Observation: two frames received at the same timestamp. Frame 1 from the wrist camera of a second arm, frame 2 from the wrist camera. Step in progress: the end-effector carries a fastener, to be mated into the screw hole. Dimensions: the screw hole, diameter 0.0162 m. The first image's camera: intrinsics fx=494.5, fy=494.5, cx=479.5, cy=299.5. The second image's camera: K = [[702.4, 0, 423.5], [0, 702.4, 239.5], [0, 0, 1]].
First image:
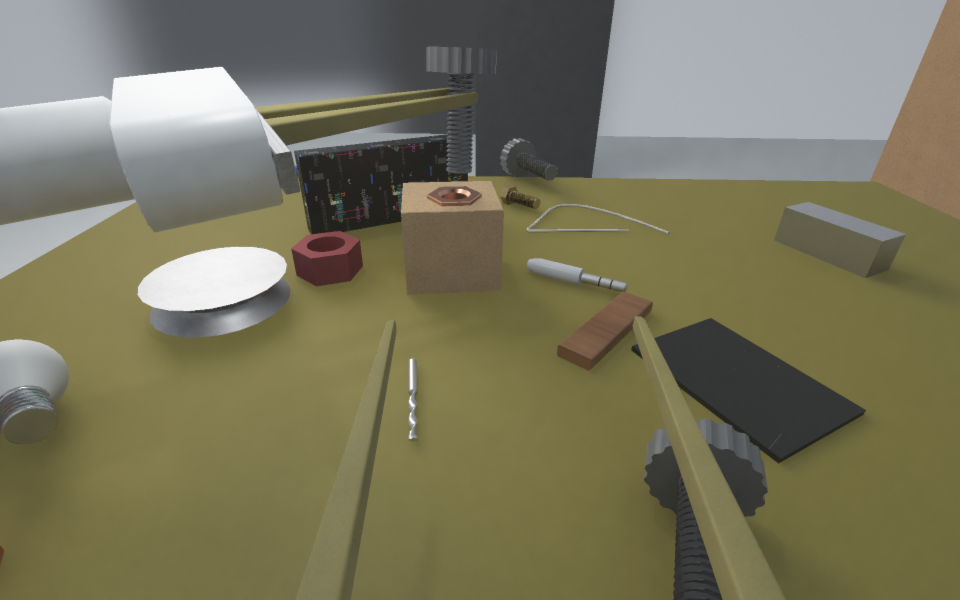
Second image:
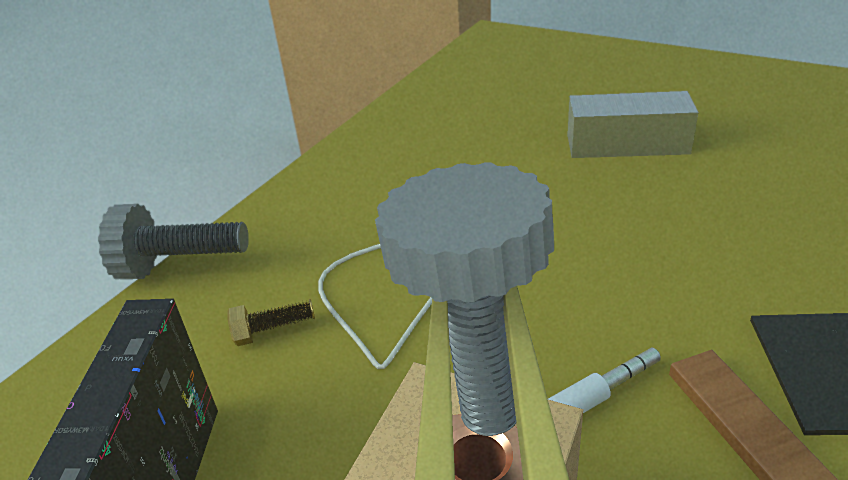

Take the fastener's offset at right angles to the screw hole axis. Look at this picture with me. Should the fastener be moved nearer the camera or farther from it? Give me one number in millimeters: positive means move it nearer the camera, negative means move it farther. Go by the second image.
+1.4 mm
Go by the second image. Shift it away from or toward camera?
Toward
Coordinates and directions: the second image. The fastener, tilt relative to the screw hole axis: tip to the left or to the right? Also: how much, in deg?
Right, 4°
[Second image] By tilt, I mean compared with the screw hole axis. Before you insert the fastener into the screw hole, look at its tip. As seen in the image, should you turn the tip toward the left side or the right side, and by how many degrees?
The left side, 4 degrees
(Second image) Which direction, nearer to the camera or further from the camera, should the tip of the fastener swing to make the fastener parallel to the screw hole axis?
Further
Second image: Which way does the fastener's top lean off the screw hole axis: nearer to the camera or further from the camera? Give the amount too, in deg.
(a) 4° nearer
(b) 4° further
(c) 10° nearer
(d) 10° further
b
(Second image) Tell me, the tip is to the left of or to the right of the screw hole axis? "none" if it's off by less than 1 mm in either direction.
Right
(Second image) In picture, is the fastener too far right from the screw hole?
Yes
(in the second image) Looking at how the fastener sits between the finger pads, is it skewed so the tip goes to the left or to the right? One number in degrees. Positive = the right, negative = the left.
7
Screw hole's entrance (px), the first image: (454, 193)
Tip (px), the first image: (459, 171)
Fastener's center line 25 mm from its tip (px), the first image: (460, 127)
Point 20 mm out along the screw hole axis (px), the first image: (453, 161)
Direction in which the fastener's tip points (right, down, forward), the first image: [-0.04, 0.90, 0.43]
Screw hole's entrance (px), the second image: (476, 453)
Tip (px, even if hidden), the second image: (490, 414)
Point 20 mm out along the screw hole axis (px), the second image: (474, 407)
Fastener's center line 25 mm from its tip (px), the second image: (481, 344)
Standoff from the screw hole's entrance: 15.1 mm
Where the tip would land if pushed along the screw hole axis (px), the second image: (492, 449)
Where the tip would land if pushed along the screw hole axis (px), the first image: (459, 195)
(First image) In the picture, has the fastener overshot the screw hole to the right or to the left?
It has overshot to the right.
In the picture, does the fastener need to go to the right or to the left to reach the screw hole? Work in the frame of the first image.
It needs to go to the left.
